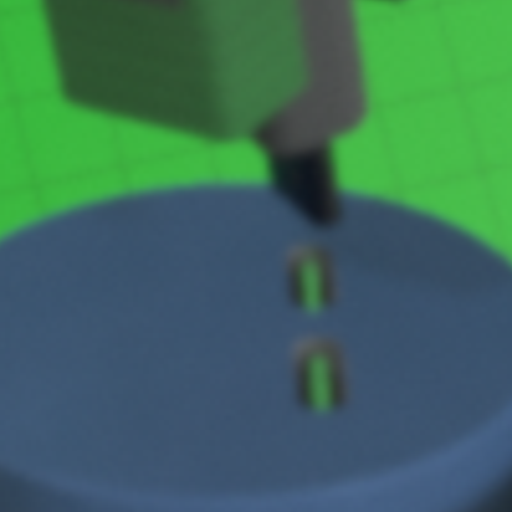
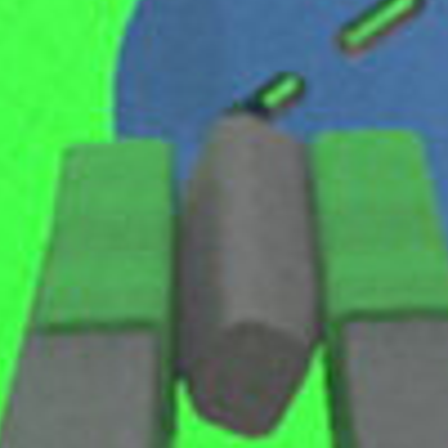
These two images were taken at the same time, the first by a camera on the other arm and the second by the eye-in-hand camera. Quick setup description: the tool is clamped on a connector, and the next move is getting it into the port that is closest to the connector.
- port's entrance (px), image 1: (311, 276)
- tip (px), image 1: (306, 201)
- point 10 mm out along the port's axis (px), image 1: (310, 144)
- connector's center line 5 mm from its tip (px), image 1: (296, 139)
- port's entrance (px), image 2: (262, 108)
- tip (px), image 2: (242, 140)
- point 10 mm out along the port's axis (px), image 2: (247, 150)
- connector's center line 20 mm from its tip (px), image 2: (246, 247)
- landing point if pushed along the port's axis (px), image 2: (249, 120)
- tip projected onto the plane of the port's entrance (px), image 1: (307, 265)
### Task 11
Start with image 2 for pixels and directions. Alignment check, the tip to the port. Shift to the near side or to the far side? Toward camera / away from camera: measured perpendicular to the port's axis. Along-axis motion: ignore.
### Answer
near side
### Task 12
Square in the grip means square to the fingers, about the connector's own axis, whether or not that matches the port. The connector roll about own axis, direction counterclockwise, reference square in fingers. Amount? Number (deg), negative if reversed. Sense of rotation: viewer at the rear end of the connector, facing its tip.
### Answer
-28
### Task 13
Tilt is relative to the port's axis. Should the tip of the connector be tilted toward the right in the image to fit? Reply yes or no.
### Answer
yes
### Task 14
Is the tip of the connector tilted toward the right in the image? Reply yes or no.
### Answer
no
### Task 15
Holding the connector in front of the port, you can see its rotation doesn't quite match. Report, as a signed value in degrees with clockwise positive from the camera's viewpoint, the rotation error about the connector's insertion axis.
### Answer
-24 degrees
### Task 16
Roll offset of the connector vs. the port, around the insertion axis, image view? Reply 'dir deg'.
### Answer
ccw 24
